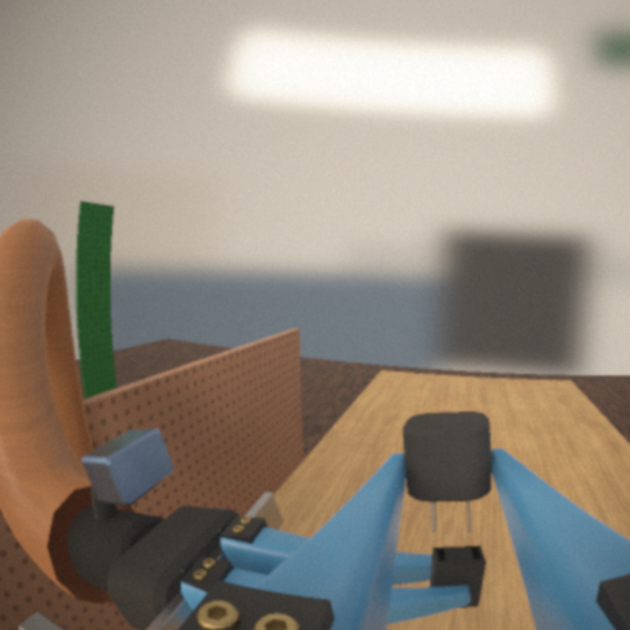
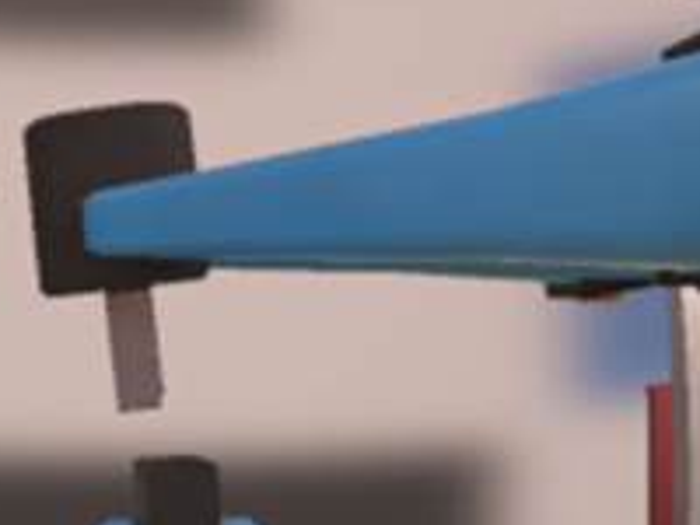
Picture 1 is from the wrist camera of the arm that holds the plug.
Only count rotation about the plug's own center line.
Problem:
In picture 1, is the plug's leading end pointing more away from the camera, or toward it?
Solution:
away

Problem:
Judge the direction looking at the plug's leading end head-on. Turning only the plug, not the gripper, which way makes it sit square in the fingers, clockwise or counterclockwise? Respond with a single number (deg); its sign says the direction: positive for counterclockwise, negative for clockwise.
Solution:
-5
